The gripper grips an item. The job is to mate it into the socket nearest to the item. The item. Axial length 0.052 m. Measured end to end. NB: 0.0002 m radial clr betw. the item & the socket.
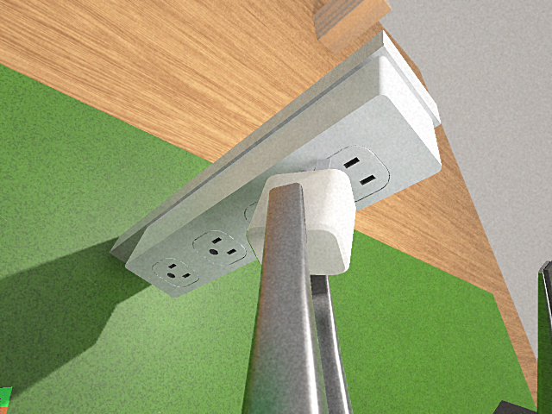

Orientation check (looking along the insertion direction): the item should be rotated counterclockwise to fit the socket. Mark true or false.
True
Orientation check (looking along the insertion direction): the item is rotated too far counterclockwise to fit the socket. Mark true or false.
False
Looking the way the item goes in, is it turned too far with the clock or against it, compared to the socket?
With it
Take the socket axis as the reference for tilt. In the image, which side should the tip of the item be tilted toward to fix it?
Left
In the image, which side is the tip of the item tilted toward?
Right
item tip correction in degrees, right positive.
-3
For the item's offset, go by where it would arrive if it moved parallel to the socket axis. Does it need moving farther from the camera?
Yes.
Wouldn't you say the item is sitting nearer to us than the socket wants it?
Yes
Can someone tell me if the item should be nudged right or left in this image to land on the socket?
It should be nudged right.
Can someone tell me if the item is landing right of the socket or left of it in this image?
It's landing left of it.
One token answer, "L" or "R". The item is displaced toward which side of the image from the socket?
L
